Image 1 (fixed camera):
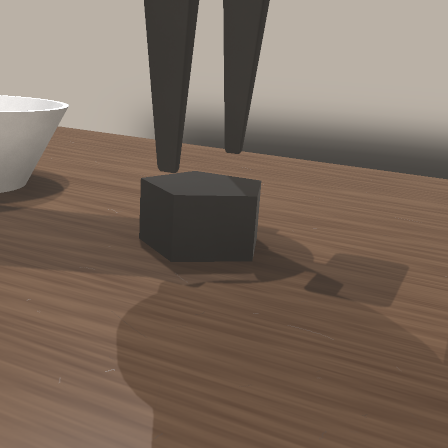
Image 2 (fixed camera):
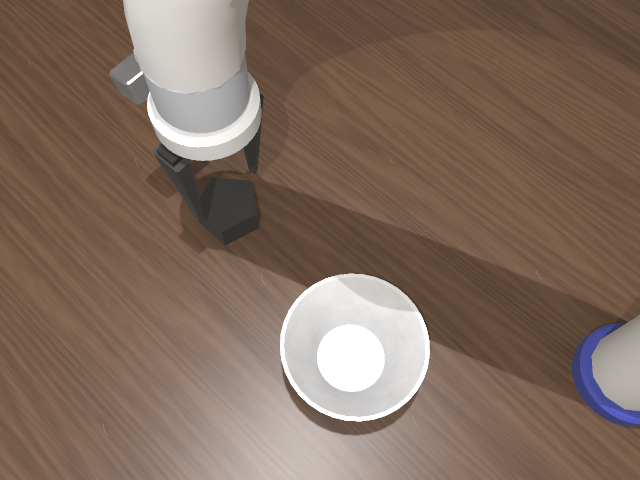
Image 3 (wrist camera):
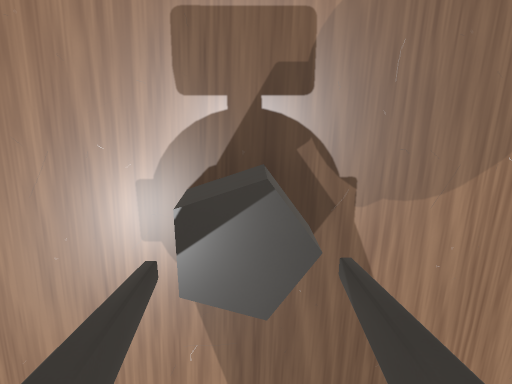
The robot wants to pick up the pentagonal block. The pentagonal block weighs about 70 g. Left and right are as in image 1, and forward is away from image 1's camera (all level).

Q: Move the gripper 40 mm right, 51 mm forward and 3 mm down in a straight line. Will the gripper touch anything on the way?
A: No.
